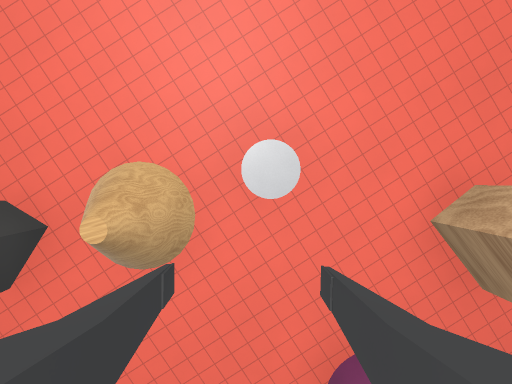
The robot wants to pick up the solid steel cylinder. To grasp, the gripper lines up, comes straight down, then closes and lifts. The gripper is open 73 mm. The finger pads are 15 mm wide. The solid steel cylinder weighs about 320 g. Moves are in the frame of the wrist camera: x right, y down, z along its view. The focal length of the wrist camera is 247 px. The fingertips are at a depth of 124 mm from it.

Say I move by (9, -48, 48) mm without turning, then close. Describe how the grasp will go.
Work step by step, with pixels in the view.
Open fingertips: (210, 184) and (315, 187)
Their height above the table: 22 mm
Way in: clear.
The fingers overlap it by 15 mm from their tips.
Width at the pads: 36 mm
Once gripped, the pads press on it about 10° from head-on.
Weight: about 320 g
Center of mass: (268, 170), 11 mm horizontally from the middle of where it's gripped
The pads can hold that.
Answer: It's held firmly, and lifts cleanly.

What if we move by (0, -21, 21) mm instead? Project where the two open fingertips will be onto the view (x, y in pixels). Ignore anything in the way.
(186, 228) and (311, 231)

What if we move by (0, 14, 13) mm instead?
(182, 296) and (314, 297)

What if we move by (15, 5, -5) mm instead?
(201, 292) and (353, 294)

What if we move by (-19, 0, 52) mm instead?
(171, 252) and (275, 254)
